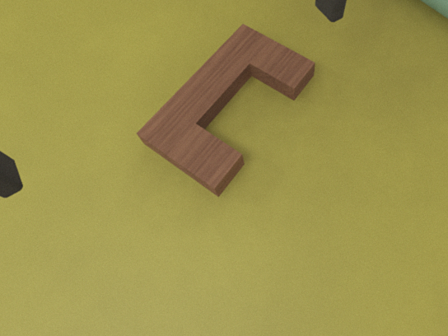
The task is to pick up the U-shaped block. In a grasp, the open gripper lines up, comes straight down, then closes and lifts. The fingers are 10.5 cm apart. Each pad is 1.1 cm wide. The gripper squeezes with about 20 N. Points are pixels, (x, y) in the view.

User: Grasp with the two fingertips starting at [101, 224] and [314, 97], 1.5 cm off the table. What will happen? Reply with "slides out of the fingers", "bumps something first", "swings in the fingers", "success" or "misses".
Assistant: misses
